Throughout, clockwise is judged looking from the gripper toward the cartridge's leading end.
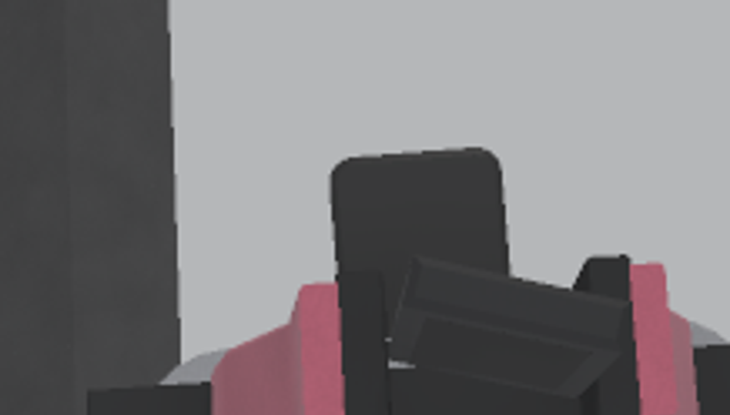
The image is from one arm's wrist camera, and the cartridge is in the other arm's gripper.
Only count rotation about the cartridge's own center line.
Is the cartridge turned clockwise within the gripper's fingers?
No
